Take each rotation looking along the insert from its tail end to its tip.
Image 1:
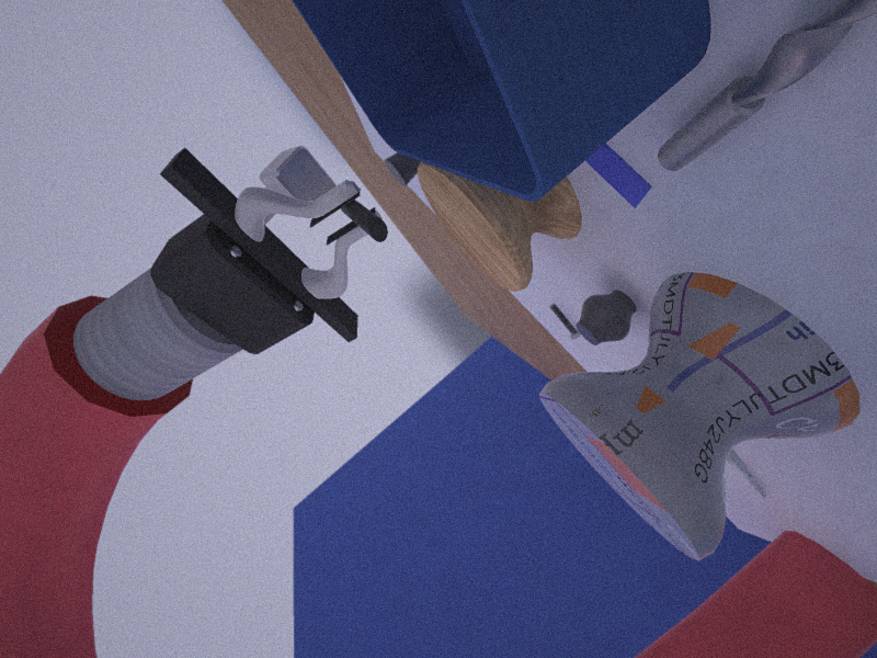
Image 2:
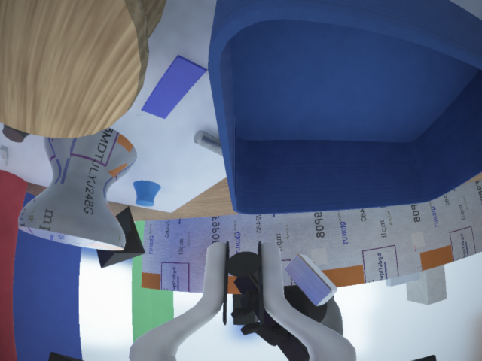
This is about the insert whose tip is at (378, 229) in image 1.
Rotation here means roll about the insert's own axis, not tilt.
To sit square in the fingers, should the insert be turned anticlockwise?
No
